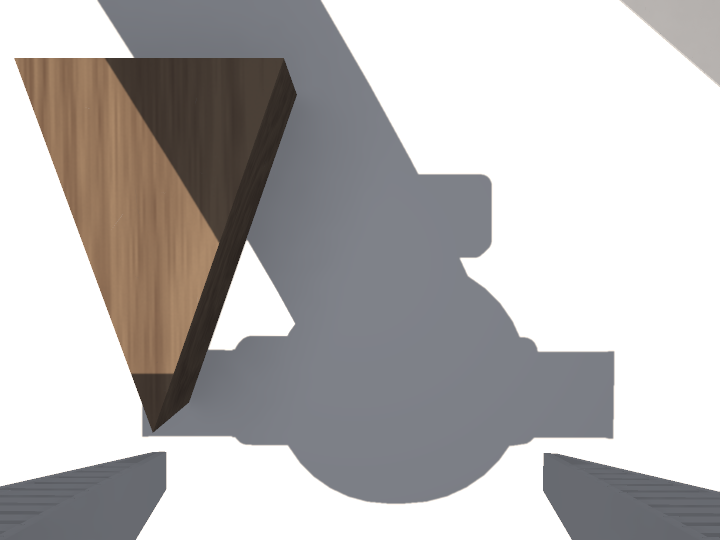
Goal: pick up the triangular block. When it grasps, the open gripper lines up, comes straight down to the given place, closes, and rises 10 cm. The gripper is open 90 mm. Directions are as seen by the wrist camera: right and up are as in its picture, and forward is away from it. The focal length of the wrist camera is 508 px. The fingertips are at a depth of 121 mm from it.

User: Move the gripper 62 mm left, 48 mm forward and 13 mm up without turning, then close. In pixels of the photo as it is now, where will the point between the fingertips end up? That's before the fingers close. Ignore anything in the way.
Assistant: (171, 373)

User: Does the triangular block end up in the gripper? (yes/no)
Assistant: yes

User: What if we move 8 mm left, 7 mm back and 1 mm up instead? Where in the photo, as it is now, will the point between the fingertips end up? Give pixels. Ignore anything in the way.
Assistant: (319, 479)

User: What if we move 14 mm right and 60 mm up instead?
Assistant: (415, 221)

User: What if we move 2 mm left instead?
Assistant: (346, 471)

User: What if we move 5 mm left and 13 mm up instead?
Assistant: (333, 416)
